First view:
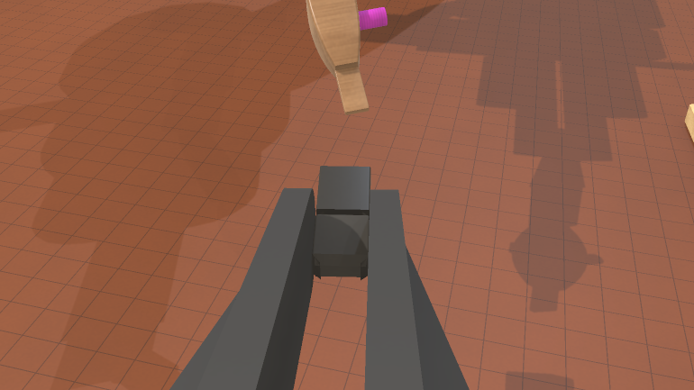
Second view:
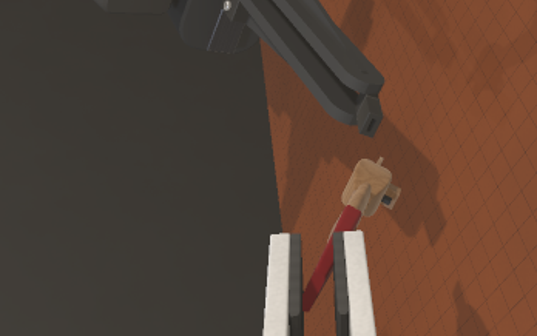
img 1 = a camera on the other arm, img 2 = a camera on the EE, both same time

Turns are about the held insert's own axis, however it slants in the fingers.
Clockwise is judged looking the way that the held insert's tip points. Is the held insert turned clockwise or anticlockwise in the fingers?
Clockwise
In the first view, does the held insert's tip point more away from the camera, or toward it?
Toward
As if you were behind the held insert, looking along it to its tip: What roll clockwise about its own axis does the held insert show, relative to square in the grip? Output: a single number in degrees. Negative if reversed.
28
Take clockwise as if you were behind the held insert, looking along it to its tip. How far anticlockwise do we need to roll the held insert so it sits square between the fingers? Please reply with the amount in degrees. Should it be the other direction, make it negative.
28
